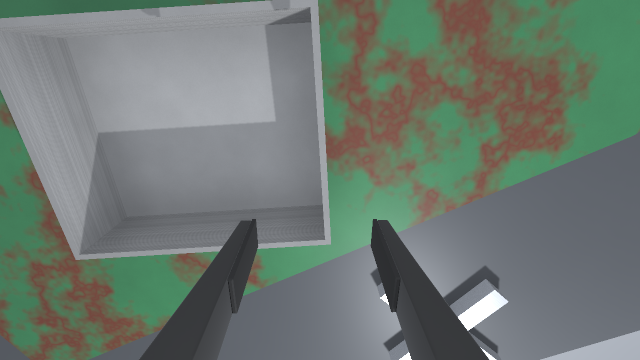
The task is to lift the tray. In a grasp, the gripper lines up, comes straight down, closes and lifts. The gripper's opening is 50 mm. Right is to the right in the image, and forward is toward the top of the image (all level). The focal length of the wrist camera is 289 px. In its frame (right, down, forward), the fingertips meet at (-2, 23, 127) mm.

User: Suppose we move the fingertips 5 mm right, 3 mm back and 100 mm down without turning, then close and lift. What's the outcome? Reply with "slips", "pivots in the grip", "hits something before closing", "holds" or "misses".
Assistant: holds

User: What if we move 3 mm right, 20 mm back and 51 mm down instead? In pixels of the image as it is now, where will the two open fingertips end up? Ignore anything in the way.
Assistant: (279, 216) and (358, 216)

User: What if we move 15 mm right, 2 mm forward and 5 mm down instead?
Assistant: (292, 222) and (402, 221)
